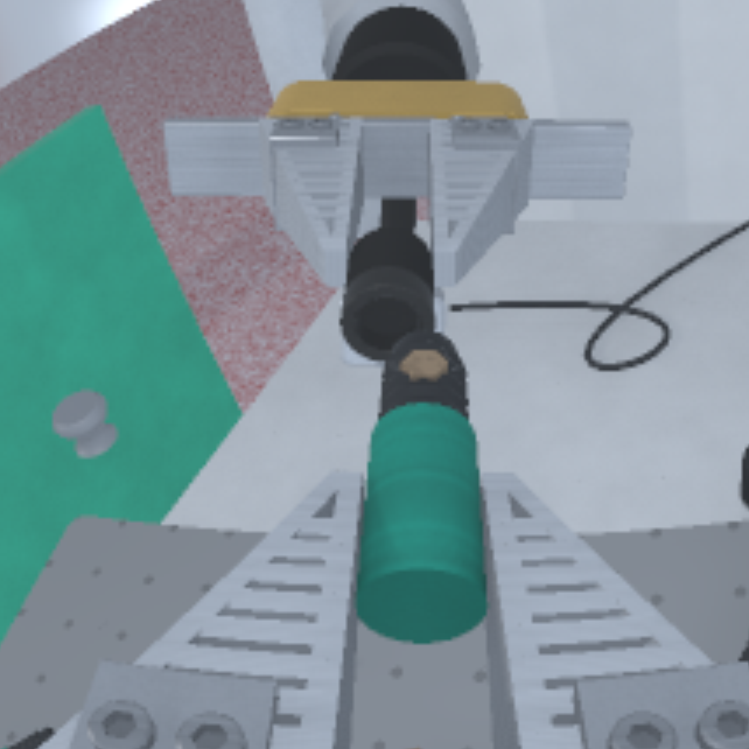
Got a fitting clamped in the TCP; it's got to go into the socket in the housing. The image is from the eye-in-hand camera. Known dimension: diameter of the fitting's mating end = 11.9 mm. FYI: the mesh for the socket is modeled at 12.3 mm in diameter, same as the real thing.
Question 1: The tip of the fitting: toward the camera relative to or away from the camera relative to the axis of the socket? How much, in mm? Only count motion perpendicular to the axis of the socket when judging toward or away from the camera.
1.5 mm toward

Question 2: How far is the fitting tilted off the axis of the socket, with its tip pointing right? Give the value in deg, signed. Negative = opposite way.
1

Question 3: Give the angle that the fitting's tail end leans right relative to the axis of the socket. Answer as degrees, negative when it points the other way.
-1

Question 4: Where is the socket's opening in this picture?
[387, 326]

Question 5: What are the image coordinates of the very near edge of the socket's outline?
[387, 298]

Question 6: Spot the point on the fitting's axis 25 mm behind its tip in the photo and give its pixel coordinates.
[423, 451]

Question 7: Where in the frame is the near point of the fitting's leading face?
[425, 329]

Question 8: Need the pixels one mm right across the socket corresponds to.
5.3

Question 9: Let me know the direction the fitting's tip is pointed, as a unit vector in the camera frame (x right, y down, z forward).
[0.03, -0.40, 0.92]

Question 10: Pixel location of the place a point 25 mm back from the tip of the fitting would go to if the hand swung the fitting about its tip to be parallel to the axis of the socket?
[426, 453]

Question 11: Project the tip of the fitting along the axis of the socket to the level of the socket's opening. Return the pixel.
[423, 320]
